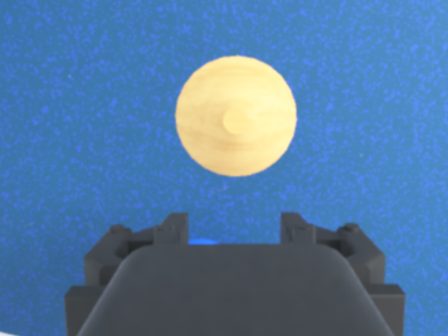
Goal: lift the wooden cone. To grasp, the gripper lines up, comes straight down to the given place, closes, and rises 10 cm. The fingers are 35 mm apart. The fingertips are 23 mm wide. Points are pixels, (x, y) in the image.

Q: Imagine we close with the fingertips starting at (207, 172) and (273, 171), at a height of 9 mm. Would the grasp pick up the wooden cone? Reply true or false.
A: false
